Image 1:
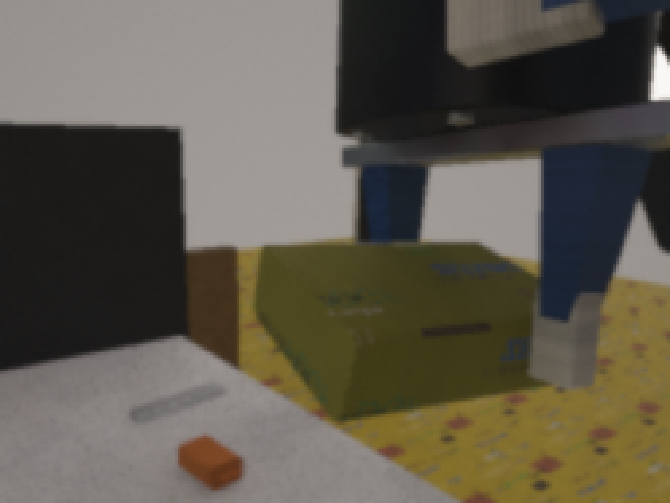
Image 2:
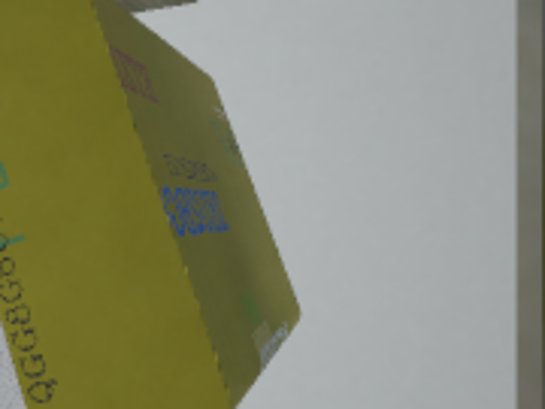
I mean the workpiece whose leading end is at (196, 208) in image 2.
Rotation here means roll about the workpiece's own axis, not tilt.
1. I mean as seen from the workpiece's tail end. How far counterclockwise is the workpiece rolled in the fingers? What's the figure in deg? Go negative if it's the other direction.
18
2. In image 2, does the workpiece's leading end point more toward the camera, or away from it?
away
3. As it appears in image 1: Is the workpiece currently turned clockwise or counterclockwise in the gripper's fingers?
clockwise
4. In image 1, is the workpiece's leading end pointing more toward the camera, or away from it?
toward
